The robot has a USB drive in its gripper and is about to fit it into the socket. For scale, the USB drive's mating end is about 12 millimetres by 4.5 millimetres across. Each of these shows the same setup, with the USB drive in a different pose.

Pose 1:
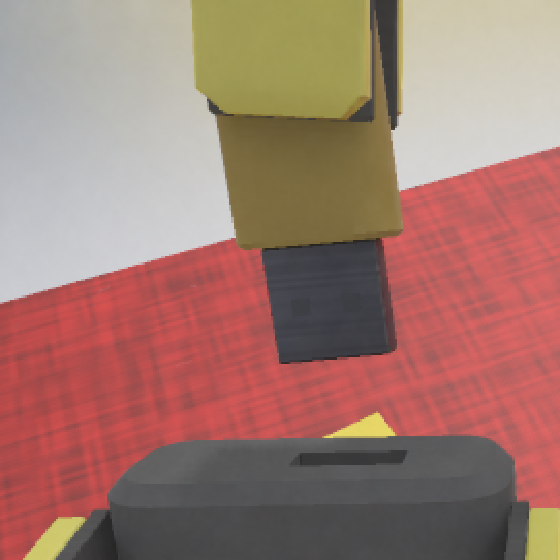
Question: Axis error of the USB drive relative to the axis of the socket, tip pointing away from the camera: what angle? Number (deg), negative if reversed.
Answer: -6.2

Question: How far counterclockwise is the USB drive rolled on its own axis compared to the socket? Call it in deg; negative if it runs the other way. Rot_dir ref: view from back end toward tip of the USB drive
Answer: -0.5

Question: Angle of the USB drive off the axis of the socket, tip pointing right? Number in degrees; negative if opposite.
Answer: 2.7

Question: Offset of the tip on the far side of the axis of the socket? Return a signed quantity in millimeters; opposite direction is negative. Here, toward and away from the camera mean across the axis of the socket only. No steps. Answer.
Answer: 0
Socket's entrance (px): [349, 458]
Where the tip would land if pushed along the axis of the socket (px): [349, 458]

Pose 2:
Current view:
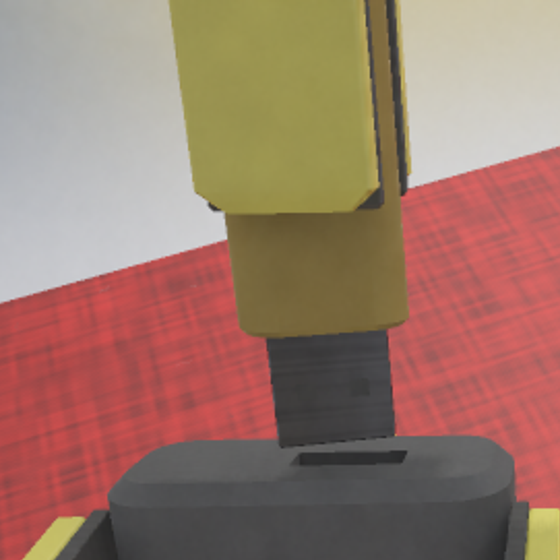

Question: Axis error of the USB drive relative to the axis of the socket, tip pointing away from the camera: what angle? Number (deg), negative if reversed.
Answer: 0.8

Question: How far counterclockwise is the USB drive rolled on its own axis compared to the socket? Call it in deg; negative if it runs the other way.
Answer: 16.2

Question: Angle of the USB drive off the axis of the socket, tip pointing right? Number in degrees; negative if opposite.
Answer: 0.1

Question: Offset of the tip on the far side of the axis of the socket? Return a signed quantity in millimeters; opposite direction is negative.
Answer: -5
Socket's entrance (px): [349, 458]
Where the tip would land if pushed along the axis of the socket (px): [340, 471]

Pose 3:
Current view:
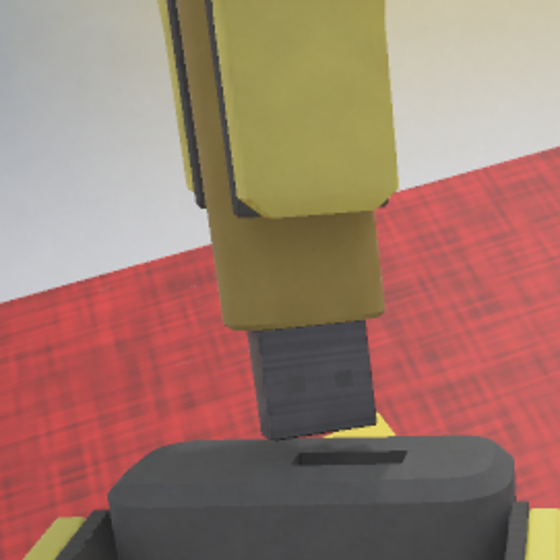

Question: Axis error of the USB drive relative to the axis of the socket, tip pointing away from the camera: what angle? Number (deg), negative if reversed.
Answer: -6.6

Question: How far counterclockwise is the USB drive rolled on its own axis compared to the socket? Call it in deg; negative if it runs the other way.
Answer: 32.0

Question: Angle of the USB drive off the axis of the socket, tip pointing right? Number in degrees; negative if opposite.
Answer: 1.3

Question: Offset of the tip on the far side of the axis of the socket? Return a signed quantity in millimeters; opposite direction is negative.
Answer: 2
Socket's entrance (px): [349, 458]
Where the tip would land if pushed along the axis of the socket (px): [322, 454]

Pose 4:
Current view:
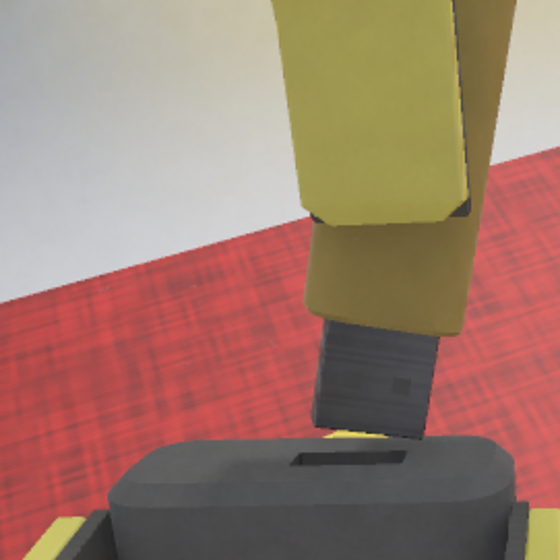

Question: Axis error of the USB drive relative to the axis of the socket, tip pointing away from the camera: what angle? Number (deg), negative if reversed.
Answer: -2.4

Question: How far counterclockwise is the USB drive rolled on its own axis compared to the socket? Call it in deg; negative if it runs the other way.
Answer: 17.9

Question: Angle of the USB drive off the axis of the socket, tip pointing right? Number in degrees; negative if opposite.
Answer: -12.9

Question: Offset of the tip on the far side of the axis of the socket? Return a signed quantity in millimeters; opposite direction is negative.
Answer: 0
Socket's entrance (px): [349, 458]
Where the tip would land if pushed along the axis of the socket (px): [369, 455]

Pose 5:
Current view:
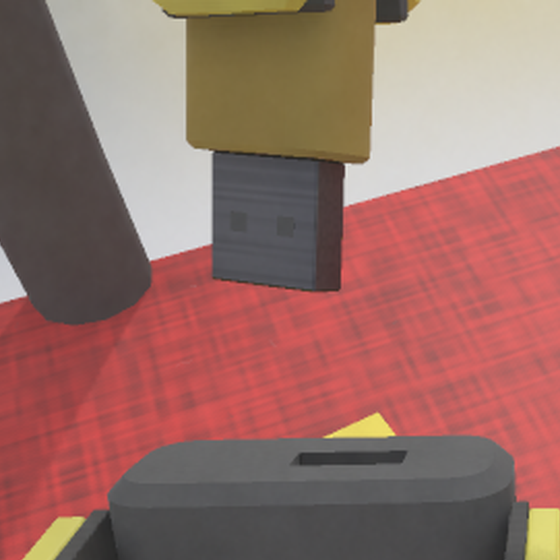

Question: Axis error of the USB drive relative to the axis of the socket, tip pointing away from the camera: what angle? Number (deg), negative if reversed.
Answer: -3.9

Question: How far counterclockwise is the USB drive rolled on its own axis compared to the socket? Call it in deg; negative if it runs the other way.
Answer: -22.7

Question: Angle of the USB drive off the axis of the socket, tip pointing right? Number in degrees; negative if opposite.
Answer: -7.4

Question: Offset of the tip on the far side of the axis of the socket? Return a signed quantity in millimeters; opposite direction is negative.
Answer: -9
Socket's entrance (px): [349, 458]
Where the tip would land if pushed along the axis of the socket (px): [299, 487]

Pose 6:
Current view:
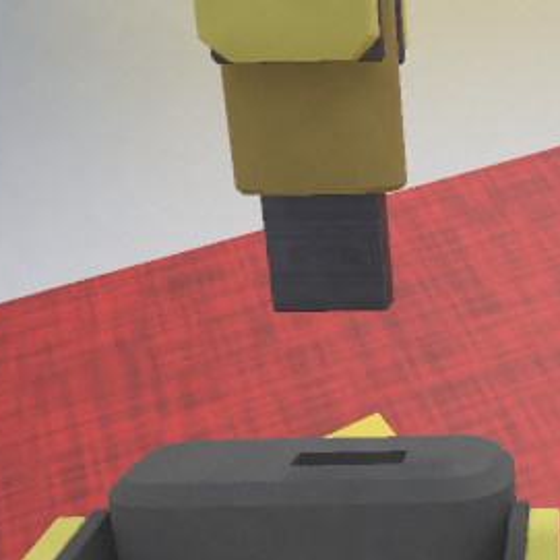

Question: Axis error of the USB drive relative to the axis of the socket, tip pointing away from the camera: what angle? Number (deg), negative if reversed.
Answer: 0.0

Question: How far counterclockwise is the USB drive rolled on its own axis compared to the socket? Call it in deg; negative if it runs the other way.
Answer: 0.0

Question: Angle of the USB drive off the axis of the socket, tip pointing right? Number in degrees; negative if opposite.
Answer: 0.0

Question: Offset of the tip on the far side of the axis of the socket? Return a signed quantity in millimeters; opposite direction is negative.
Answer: 0
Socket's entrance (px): [349, 458]
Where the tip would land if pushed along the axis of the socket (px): [349, 458]

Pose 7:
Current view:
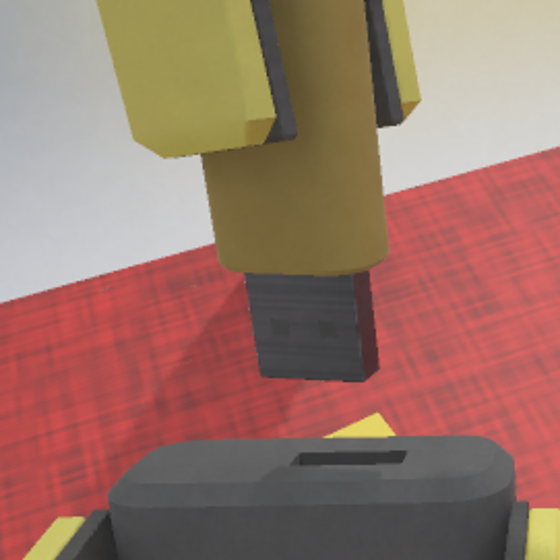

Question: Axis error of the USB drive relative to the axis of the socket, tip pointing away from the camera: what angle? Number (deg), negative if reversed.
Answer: 5.4

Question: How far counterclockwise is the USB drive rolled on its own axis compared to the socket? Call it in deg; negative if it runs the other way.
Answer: -12.8

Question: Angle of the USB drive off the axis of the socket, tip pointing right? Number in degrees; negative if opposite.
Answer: 1.6

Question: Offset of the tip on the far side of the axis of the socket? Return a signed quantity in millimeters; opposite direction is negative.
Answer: 0
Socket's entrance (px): [349, 458]
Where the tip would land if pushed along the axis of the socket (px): [329, 461]
